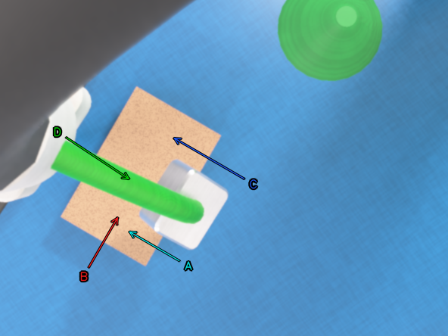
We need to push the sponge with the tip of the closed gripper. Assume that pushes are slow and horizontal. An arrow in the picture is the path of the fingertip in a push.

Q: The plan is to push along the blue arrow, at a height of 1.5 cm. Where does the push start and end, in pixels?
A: From (244, 178) to (174, 138)

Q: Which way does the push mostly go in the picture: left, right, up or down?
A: left

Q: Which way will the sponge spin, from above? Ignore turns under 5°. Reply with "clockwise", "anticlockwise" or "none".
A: anticlockwise
